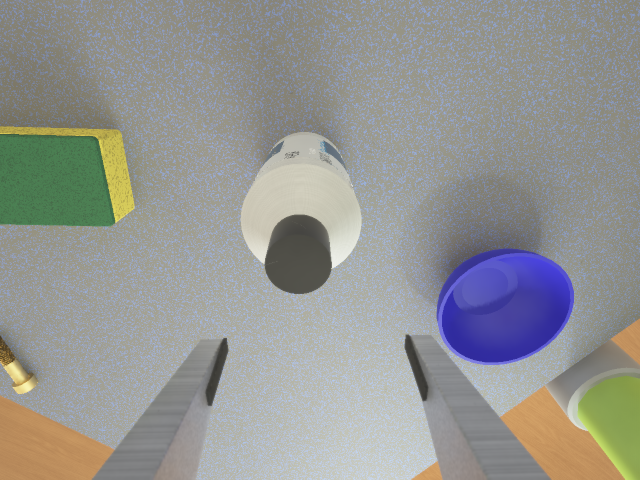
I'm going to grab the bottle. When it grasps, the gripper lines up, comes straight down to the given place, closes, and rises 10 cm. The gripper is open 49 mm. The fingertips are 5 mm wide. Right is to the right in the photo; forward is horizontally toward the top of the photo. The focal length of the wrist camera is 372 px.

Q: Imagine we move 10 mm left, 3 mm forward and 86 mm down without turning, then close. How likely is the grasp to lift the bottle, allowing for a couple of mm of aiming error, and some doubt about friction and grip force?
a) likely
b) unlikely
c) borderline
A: c
